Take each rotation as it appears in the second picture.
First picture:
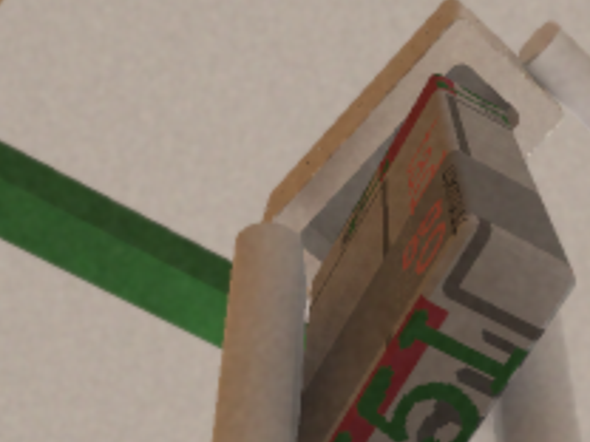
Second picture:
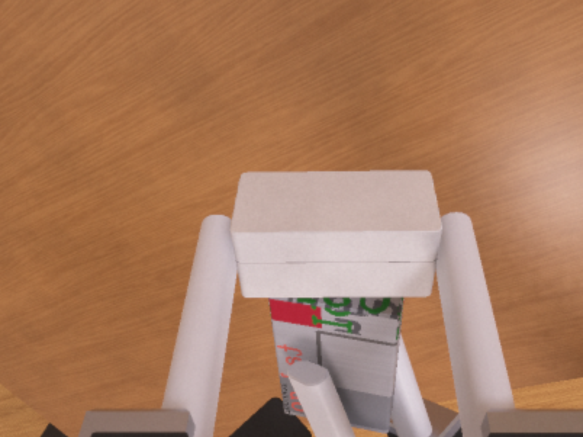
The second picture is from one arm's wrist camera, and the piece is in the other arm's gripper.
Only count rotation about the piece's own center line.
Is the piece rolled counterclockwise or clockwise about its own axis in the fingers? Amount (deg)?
30° counterclockwise

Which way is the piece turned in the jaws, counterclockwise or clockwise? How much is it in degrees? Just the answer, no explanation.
30° counterclockwise
